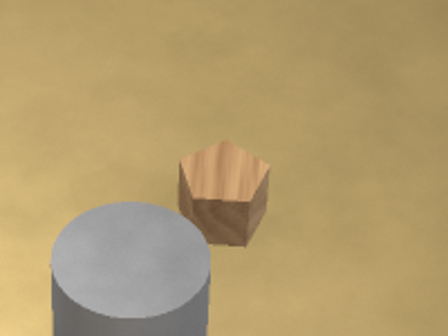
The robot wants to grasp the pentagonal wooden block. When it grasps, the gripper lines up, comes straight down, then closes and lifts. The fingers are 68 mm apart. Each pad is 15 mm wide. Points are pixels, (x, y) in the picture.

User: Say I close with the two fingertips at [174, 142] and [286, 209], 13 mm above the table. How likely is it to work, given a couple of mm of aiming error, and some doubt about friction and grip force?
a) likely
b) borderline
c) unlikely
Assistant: a
